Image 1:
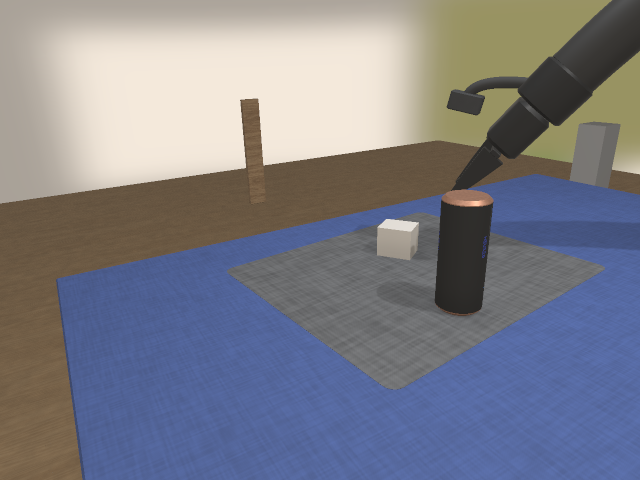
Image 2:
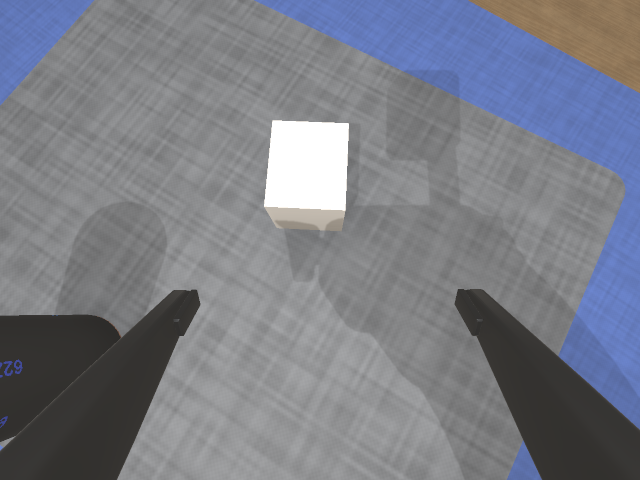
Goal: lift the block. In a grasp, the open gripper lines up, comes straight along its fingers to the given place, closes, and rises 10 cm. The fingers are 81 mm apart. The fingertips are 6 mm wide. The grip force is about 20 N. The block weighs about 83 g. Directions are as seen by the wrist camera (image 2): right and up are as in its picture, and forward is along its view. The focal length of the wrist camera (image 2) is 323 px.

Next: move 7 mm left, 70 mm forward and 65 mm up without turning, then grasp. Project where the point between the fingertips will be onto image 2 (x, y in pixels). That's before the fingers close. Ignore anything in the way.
(309, 152)

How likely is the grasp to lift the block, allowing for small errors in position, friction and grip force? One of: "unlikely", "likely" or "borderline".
borderline

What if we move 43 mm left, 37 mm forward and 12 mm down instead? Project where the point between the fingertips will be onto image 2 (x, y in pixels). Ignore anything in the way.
(225, 310)

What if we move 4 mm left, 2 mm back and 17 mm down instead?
(314, 351)
